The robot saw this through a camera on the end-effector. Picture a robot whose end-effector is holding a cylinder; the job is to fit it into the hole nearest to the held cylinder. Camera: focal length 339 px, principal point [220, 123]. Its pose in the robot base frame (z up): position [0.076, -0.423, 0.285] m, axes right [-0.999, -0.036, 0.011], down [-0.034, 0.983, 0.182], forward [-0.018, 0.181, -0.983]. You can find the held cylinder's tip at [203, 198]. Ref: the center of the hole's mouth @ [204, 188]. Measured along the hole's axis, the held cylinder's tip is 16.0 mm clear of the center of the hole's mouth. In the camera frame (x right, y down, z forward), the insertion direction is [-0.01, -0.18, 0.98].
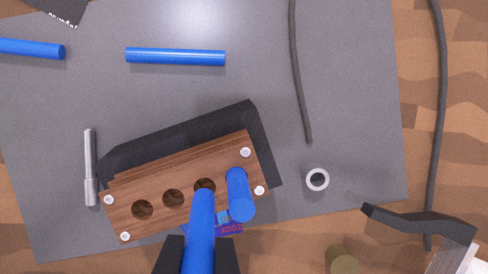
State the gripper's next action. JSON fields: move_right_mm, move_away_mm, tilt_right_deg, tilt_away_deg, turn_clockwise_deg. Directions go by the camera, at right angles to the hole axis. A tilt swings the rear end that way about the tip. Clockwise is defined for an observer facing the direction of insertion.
{"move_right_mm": 0.0, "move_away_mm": 0.3, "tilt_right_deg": 0, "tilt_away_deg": 0, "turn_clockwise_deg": 0}
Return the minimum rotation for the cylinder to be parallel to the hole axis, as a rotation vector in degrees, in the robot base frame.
[0, 0, 0]
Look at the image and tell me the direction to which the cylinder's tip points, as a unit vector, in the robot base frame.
[0.00, 0.00, -1.00]
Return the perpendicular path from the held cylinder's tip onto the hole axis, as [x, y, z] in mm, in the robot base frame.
[0.1, 0.3, 0.0]
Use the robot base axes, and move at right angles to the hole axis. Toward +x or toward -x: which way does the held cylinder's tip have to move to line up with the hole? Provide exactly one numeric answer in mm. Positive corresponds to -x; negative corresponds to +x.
0
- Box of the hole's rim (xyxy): [193, 177, 216, 198]
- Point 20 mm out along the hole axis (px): [203, 201]
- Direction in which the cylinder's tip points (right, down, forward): [-0.01, -0.18, 0.98]
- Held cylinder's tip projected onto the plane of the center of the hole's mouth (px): [204, 187]
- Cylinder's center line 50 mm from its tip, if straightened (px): [199, 246]
